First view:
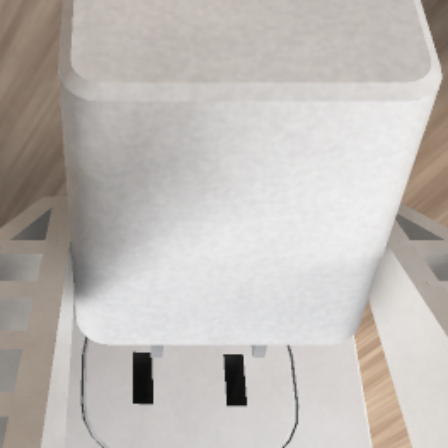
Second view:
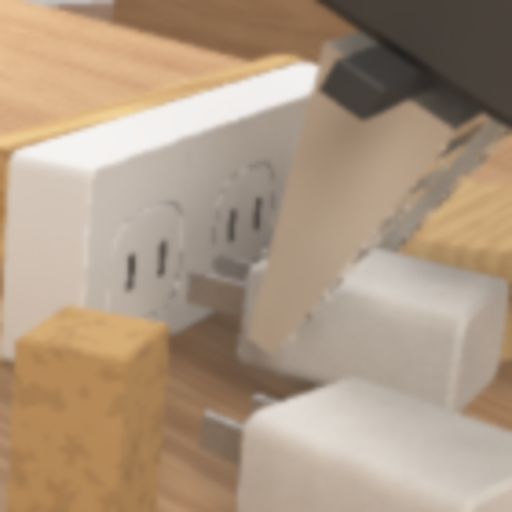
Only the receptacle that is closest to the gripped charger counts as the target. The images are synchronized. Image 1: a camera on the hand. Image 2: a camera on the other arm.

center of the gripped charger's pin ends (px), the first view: (206, 336)
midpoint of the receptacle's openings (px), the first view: (189, 378)
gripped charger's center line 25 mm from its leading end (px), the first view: (219, 220)
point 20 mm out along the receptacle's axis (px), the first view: (204, 306)
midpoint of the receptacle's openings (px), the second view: (146, 264)
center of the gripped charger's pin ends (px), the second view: (201, 277)
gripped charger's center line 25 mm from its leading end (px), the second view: (322, 308)
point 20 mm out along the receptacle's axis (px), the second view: (237, 285)
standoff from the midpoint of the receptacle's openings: 12.8 mm
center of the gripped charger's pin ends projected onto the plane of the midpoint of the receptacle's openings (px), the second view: (144, 264)
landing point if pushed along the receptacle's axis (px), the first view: (196, 381)

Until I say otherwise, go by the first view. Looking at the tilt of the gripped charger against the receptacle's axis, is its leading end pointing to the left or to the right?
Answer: right

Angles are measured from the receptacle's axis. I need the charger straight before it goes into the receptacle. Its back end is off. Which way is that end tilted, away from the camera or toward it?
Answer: Away from the camera.

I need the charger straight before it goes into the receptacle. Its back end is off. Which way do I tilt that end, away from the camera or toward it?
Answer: Toward the camera.

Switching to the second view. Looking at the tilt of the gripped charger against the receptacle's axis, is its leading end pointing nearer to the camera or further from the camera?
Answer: nearer

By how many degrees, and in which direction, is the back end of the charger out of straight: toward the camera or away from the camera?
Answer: 3°, away from the camera
